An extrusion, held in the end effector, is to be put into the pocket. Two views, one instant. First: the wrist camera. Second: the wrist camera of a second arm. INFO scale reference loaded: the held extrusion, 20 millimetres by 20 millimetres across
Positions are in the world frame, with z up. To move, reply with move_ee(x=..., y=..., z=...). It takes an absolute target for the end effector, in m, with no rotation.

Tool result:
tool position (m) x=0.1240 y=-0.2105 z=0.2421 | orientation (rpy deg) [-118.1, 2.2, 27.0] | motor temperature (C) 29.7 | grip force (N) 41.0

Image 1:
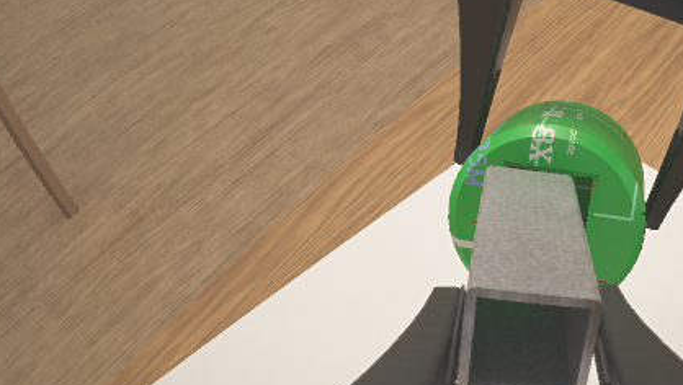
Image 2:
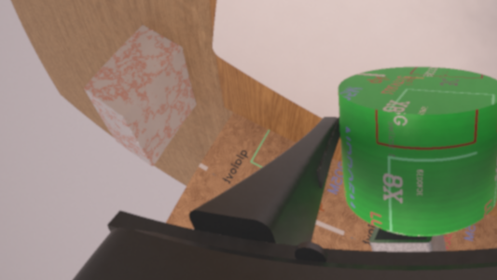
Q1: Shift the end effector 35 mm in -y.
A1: move_ee(x=0.1240, y=-0.2455, z=0.2421)
